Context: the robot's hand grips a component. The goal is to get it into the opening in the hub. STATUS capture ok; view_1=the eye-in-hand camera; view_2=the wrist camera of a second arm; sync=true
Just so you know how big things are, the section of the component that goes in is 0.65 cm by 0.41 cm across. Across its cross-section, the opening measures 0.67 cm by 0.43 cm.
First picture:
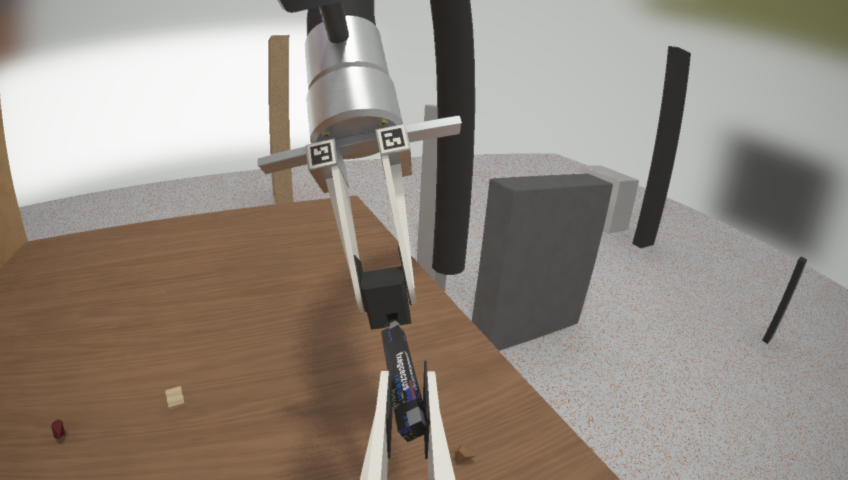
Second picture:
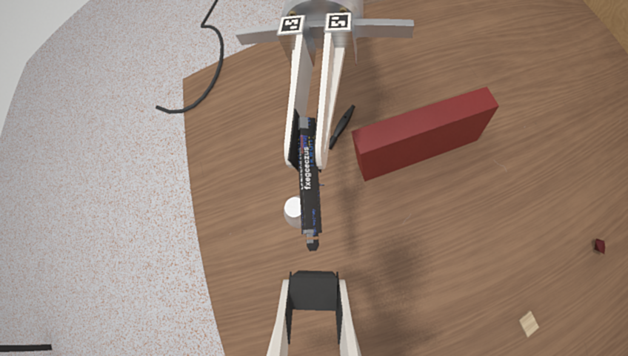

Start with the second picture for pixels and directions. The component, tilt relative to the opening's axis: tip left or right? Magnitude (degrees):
Right, 4°
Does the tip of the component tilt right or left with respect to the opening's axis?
Right
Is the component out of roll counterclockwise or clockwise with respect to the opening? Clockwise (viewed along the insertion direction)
Counterclockwise
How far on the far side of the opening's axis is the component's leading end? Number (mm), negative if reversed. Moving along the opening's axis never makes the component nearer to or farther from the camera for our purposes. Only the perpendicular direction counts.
-3.9
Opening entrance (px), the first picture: [392, 316]
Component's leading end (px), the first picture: [391, 322]
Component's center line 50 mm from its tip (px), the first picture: [404, 387]
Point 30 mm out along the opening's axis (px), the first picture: [394, 351]
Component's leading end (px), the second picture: [312, 251]
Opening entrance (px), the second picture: [311, 271]
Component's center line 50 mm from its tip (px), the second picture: [307, 159]
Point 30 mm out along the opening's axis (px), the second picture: [313, 216]
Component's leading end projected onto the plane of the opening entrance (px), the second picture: [312, 271]
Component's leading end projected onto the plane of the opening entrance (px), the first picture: [390, 310]
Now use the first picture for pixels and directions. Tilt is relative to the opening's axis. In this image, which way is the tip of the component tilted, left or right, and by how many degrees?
Left, 4 degrees
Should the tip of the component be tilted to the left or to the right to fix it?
The tip should be tilted to the right.
